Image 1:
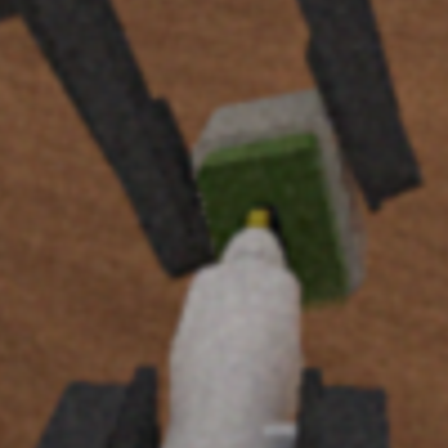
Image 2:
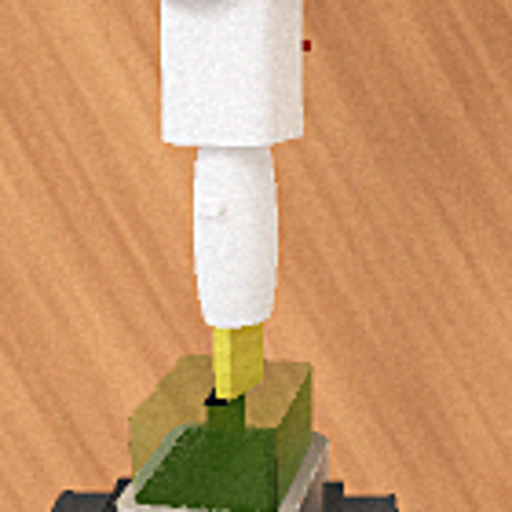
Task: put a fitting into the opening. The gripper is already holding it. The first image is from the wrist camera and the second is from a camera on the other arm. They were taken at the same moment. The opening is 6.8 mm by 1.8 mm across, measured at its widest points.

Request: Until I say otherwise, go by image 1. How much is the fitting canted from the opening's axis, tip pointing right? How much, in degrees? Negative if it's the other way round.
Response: -2
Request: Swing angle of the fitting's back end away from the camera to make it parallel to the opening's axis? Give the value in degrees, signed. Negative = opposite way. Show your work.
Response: If it were straight, the fitting would be seen about 17° from end-on
It's seen about 20° from end-on
Its back end leans 20 - 17 = 3° farther from the camera, so its tip points closer to the camera
Answer: -3
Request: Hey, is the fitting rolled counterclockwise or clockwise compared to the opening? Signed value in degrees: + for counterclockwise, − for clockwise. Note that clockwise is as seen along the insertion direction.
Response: -12
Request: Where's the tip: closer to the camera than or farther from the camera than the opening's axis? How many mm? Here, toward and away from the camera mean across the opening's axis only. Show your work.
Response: Image 1: tip at (258, 239), opening at (272, 237)
Image 2: tip at (240, 389), opening at (225, 390)
Let g be the gap along the axis, d the offset away from image 1's camera, and s the offset to the right in image 1
s ≈ -1.3 mm
In image 1 it looks 0.6 mm out along the axis: 0.29 g + 0.96 d + 0.01 s = 0.6
In image 2 it looks 0.1 mm out along the axis: 0.94 g + 0.26 d + 0.24 s = 0.1
Solving: g = 0.3 mm, d = 0.6 mm
Answer: farther, 0.6 mm
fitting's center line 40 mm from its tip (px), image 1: (231, 401)
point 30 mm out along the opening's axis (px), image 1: (245, 334)
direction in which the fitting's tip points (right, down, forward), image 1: [0.02, -0.19, 0.98]
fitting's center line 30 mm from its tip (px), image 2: (232, 43)
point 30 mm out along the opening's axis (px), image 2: (218, 48)
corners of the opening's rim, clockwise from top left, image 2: (224, 377), (244, 378), (225, 405), (205, 404)
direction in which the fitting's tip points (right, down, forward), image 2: [0.01, 0.99, 0.15]
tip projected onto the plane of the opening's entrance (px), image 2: (240, 392)
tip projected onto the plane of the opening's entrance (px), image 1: (259, 238)
